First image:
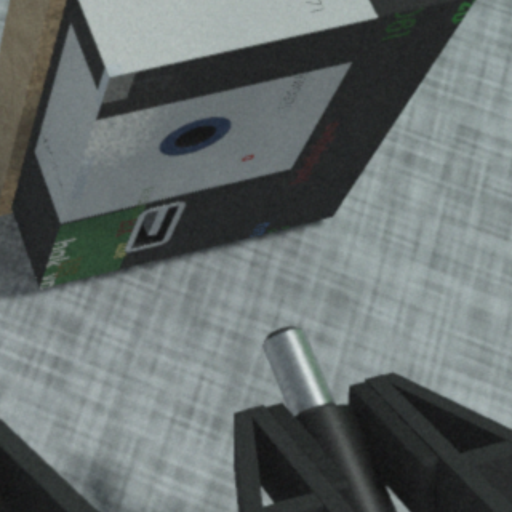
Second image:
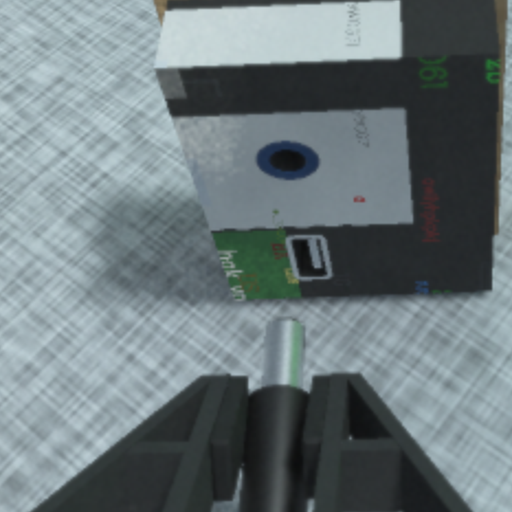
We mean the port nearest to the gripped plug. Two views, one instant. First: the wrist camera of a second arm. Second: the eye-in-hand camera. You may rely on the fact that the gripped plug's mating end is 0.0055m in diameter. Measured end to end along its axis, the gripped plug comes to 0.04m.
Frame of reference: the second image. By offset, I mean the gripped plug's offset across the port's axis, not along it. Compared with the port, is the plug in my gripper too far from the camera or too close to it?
It's too far from the camera.

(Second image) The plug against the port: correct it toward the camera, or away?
toward the camera

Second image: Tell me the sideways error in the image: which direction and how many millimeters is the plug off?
Right, 1.5 mm

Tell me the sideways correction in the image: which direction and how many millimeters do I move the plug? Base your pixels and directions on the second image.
Left, 1.5 mm

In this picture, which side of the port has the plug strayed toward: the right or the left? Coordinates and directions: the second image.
It has strayed toward the right.
